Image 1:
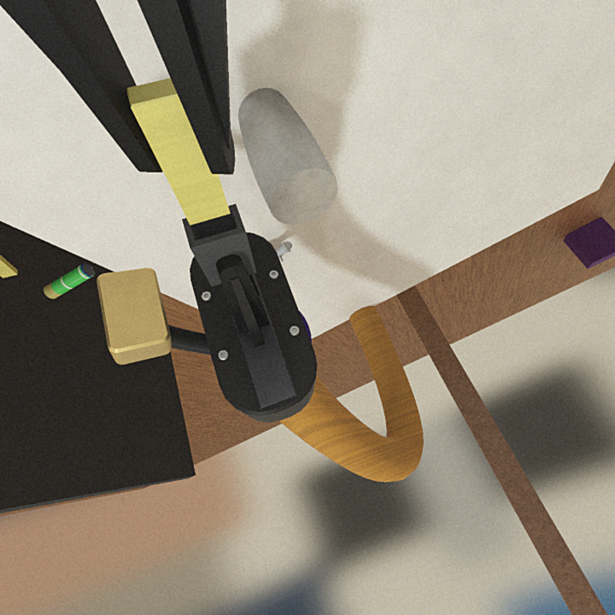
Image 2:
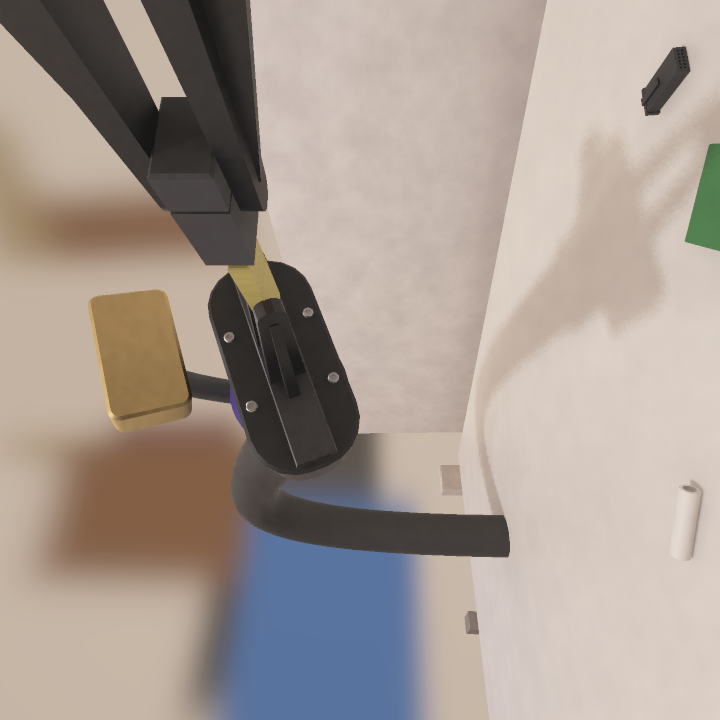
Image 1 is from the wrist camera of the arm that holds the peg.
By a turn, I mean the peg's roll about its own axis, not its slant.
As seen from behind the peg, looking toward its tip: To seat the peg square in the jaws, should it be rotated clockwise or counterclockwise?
Clockwise
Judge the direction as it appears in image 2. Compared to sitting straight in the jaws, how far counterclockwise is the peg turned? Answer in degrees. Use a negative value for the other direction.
-21.5
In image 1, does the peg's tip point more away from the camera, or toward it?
Away
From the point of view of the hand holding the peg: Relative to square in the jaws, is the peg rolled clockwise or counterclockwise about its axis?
Counterclockwise
